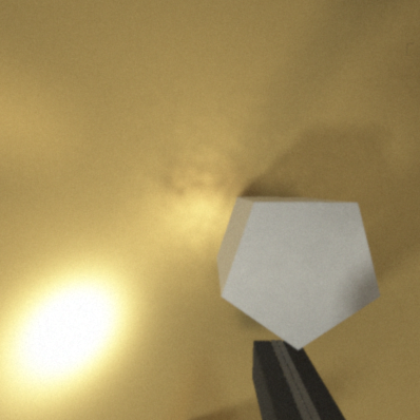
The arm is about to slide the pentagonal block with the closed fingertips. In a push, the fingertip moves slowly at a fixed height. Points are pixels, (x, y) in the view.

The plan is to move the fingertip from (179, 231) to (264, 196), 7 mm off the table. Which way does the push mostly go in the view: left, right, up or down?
right

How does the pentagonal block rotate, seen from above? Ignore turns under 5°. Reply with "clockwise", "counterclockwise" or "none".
clockwise
